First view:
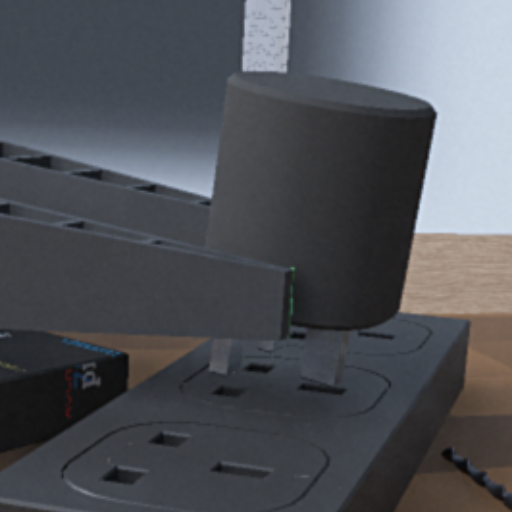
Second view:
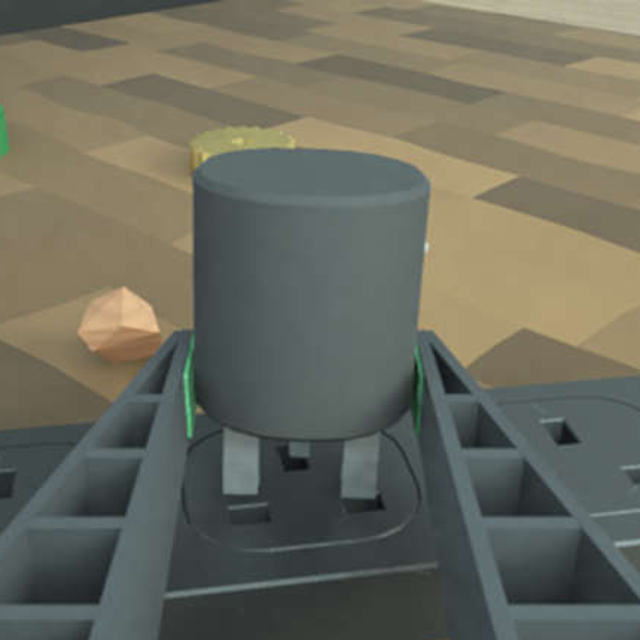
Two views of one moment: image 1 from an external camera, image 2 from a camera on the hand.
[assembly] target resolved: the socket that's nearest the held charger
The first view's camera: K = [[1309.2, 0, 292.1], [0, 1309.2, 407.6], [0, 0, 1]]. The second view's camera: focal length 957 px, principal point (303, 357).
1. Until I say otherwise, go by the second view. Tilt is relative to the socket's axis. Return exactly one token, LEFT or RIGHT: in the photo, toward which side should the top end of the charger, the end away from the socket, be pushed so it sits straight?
LEFT
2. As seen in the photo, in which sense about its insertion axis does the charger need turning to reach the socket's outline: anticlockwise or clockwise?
anticlockwise
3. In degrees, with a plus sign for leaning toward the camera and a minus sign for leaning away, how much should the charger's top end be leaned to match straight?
+7°
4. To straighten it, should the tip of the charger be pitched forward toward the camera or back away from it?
The tip should be pitched back away from the camera.
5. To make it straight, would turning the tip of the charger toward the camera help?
No
